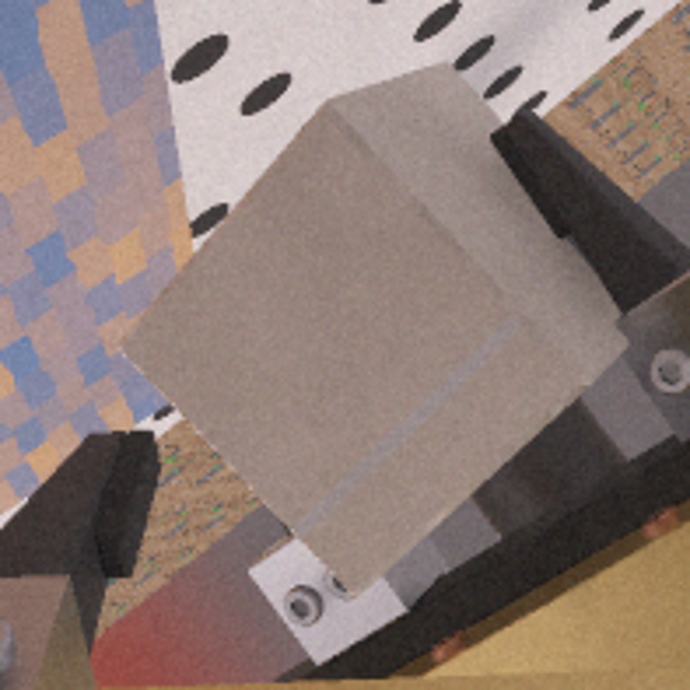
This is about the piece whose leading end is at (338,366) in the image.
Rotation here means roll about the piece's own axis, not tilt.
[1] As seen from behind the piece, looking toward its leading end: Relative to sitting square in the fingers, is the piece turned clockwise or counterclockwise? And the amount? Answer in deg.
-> 9 degrees clockwise

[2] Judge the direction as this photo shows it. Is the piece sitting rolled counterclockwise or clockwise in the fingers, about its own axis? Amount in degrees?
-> 9 degrees counterclockwise

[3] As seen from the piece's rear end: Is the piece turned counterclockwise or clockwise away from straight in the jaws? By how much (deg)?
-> 9 degrees clockwise

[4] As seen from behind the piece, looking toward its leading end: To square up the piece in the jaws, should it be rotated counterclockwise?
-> Yes
